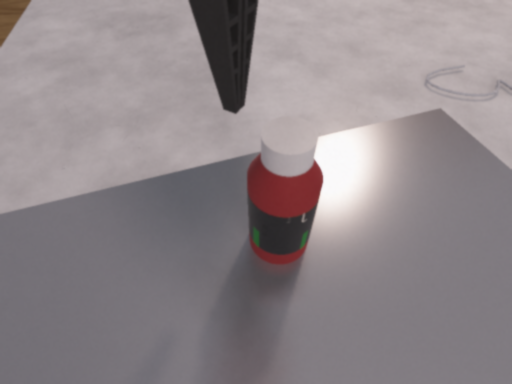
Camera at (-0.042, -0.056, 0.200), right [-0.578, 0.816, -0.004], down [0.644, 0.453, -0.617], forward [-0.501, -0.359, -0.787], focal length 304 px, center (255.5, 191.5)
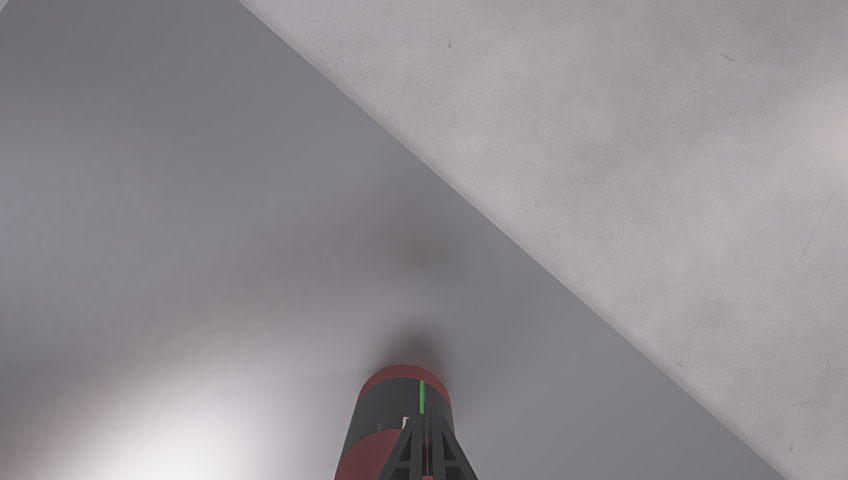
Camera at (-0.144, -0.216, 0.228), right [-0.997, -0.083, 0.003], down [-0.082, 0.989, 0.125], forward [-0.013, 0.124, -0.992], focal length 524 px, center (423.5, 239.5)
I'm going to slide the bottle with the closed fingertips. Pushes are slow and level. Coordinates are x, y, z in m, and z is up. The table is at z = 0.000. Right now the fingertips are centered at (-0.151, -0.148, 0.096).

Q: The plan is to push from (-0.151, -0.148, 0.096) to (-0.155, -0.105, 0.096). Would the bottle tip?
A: Yes
